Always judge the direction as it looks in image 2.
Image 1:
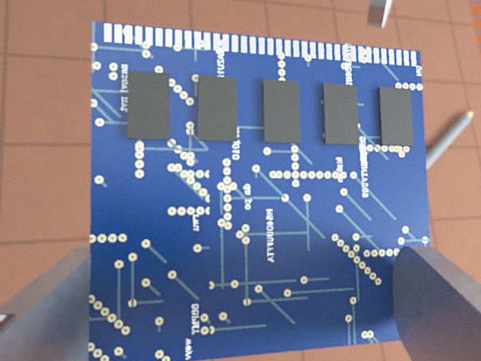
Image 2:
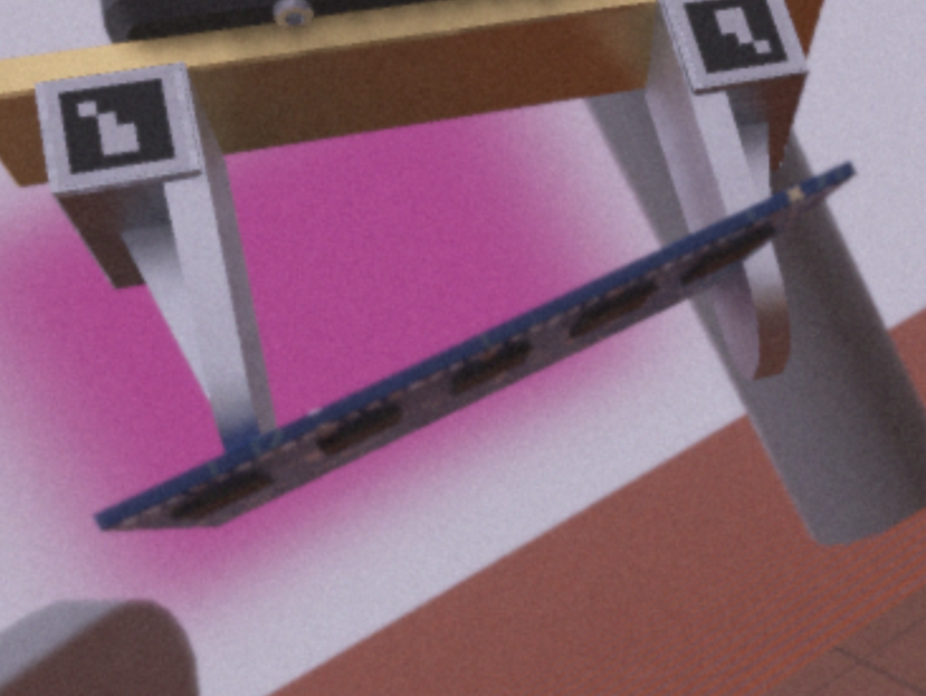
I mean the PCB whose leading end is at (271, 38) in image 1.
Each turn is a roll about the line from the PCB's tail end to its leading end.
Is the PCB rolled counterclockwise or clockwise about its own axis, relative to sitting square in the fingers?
counterclockwise
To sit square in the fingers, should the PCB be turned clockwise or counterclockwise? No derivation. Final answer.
clockwise
